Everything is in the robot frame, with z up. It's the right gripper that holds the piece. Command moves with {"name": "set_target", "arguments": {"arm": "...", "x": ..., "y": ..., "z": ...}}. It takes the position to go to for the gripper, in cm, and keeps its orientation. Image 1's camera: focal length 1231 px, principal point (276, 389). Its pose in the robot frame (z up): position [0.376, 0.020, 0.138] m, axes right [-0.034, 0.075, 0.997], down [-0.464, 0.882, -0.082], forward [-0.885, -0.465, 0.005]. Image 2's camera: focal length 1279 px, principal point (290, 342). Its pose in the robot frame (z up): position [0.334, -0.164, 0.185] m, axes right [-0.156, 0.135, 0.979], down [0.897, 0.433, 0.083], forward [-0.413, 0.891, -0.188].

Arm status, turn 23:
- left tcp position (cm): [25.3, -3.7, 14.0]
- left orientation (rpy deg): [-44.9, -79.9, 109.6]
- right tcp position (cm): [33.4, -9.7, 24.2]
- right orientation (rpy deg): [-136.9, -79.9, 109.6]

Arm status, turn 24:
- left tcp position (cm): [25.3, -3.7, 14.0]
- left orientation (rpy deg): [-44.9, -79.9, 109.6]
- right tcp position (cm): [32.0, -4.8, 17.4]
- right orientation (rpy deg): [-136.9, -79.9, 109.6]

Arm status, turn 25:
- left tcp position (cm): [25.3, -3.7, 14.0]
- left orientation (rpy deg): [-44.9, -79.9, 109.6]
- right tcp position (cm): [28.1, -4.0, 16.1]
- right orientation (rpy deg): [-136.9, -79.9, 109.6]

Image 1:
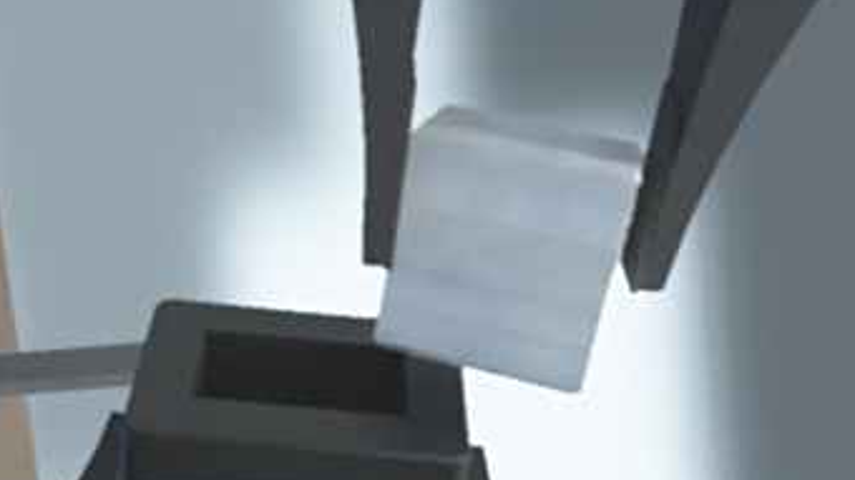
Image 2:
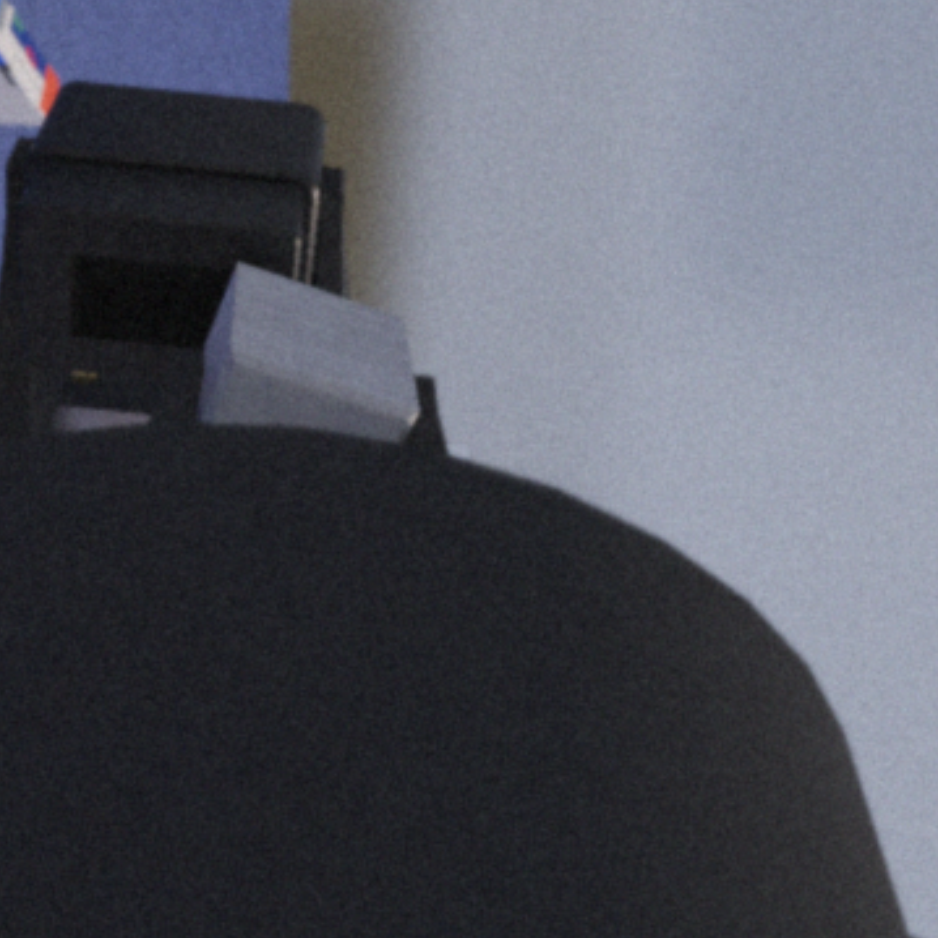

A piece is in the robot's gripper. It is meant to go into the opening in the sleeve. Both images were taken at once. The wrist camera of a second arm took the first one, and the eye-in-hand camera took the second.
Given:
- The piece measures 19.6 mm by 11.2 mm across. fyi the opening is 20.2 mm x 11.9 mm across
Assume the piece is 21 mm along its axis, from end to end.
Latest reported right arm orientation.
[-136.9, -79.9, 109.6]
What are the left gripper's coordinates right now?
[25.3, -3.7, 14.0]
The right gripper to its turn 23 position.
{"name": "set_target", "arguments": {"arm": "right", "x": 33.4, "y": -9.7, "z": 24.2}}
